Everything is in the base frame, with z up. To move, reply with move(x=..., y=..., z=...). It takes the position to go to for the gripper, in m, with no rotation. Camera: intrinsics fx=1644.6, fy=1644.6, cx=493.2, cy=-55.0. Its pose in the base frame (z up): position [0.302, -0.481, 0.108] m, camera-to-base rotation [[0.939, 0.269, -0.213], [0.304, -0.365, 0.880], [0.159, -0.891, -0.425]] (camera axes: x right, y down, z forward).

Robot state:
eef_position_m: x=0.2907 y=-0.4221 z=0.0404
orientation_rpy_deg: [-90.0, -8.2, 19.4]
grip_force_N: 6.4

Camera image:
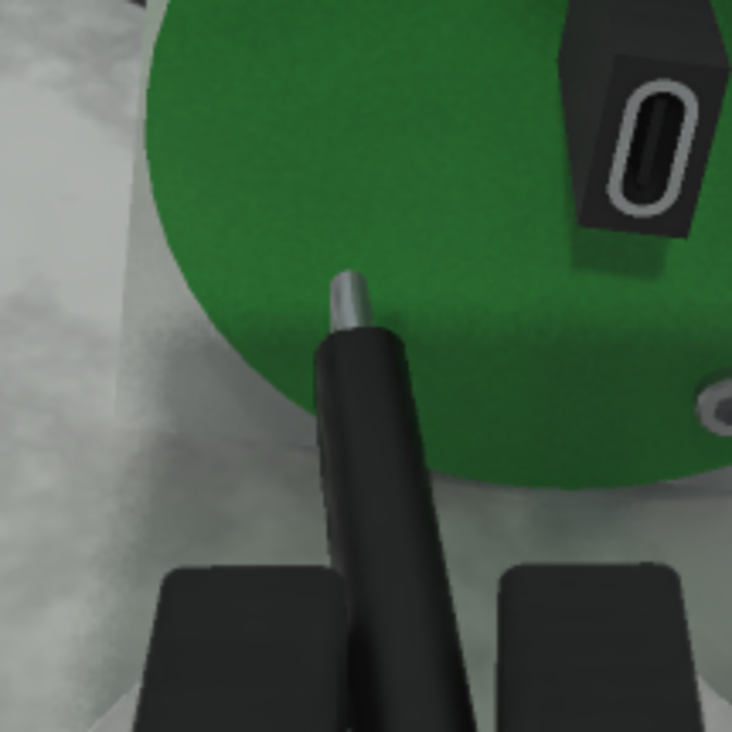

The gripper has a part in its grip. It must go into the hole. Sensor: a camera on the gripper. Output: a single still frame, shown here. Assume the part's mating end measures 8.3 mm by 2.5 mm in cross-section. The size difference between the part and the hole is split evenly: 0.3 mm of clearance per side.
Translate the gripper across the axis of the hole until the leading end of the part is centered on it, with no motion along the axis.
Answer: move(x=0.3077, y=-0.4161, z=0.0547)
